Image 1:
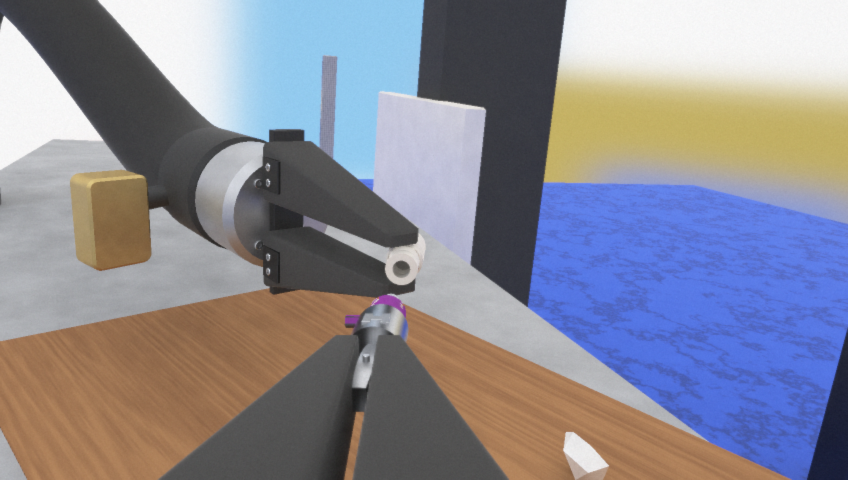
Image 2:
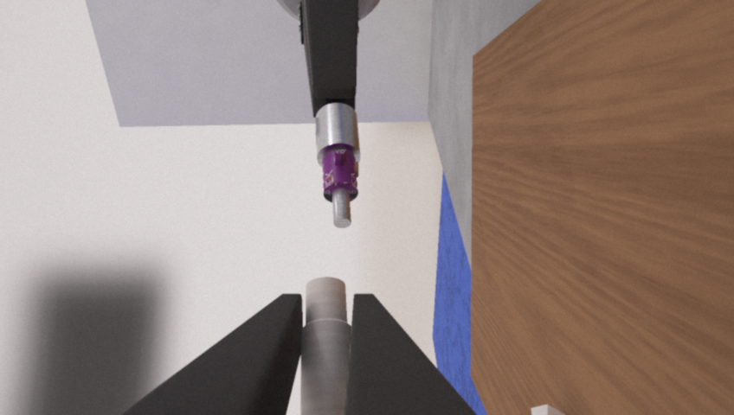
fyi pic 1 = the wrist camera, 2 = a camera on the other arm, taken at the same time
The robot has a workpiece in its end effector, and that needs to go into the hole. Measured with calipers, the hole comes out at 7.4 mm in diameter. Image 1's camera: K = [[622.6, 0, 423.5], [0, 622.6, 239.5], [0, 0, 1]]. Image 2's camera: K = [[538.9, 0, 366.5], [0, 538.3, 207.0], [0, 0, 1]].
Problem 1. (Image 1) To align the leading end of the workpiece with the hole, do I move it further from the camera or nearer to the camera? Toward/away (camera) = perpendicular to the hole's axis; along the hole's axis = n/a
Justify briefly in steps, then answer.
Image 1: tip at [391, 301], hole at [401, 269]
Image 2: tip at [342, 223], hole at [325, 286]
Let g be the gap along the axis, d the offset away from image 1's camera, and s the offset to the right in image 1
s ≈ 0.1 mm
In image 1 it looks 12.7 mm out along the axis: 0.25 g + 0.97 d = 12.7
In image 2 it looks 22.1 mm out along the axis: 0.88 g + 0.13 d - 0.45 s = 22.1
Solving: g = 24.2 mm, d = 6.9 mm
Answer: Nearer

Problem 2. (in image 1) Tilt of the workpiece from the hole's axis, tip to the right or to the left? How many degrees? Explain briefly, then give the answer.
Tip at [391, 301]
50 mm back along its center line: [375, 350]
If it were straight, that would be at [375, 350]
The difference has a component of 0.4 px to the left
At about 3.38 px/mm, that's 0.4 / 3.38 = 0.1 mm
Its back end leans asin(0.1 / 50) = 0° that way
Answer: 0°
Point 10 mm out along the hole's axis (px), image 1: [399, 275]
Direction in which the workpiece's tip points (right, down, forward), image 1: [0.04, -0.19, 0.98]
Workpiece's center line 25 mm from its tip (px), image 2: [339, 170]
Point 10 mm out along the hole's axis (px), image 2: [324, 260]
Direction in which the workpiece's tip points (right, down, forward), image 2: [0.07, 0.80, -0.59]
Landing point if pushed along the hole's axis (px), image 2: [345, 283]
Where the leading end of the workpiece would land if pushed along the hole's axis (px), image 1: [396, 284]
